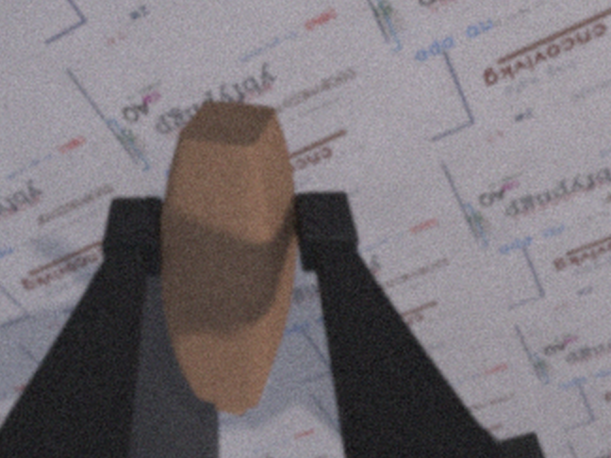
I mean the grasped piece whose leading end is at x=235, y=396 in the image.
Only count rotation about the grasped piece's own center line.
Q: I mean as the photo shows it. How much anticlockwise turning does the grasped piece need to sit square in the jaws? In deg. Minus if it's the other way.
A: +18.1
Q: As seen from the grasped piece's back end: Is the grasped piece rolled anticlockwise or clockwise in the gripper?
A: Clockwise
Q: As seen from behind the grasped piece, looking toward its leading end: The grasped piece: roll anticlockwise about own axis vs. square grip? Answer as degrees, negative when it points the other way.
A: -18.1
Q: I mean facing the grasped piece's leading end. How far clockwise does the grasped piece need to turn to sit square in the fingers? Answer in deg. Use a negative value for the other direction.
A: +18.1
